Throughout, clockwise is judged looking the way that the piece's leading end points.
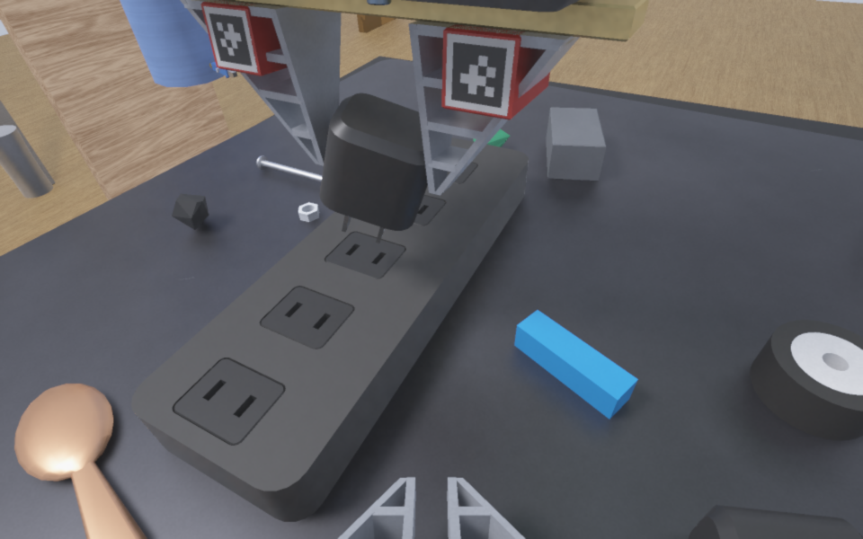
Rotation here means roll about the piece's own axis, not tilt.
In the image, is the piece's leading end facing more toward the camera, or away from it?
away
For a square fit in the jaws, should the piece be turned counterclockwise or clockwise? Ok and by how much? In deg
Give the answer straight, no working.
19° clockwise
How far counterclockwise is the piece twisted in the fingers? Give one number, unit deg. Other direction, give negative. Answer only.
+19
